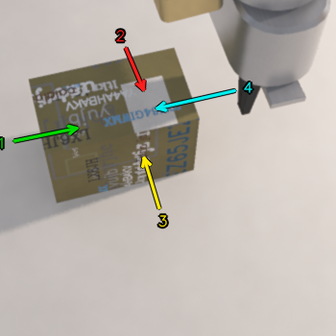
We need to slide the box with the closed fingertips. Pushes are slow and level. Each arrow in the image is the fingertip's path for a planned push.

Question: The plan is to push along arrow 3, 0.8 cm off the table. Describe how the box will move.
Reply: It slides, and turns counterclockwise by about 20° (seen from above).
